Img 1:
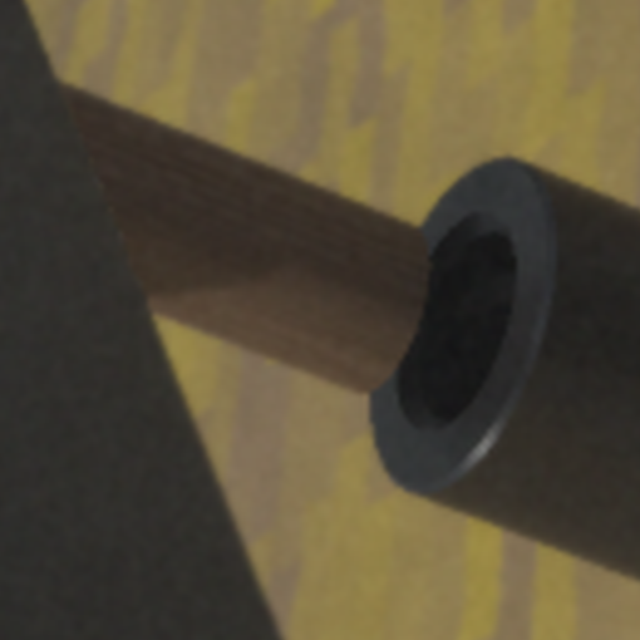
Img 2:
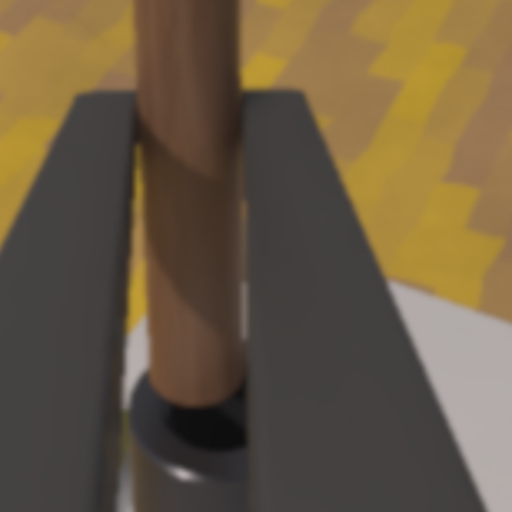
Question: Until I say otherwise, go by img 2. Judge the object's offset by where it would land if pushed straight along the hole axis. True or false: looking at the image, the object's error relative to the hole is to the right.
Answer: False
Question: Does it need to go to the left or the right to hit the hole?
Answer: right
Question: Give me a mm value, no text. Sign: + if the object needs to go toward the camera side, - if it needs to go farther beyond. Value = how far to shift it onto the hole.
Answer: 2.3
